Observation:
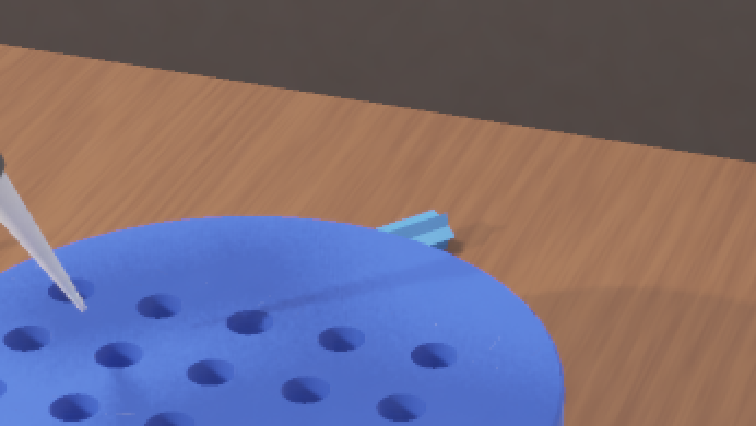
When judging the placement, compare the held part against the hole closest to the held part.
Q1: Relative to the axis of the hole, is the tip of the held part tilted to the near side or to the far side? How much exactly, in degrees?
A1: Far side, 23°
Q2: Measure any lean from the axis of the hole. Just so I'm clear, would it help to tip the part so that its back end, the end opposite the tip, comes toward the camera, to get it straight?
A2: No
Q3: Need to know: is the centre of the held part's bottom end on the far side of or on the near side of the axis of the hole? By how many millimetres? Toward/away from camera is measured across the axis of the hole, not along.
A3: Near side, 1.4 mm
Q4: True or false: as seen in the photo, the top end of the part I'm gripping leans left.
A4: True
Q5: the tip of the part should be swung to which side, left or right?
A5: left
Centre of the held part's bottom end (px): (83, 308)
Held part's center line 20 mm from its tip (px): (43, 254)
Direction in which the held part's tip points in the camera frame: [0.21, 0.43, 0.88]
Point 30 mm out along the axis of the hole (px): (104, 228)
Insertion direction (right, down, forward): [-0.03, 0.79, 0.61]
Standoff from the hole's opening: 12.9 mm
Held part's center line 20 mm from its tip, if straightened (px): (72, 221)
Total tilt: 29°
